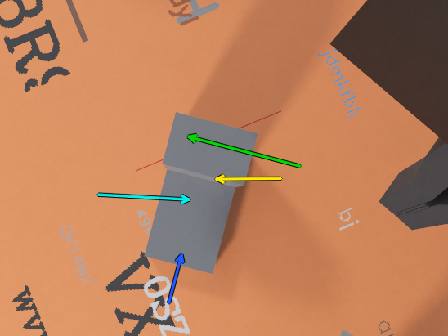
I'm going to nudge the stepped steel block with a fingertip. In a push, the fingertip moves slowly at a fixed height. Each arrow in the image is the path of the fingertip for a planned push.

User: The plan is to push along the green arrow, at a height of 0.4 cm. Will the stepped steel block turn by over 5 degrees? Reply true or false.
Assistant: true
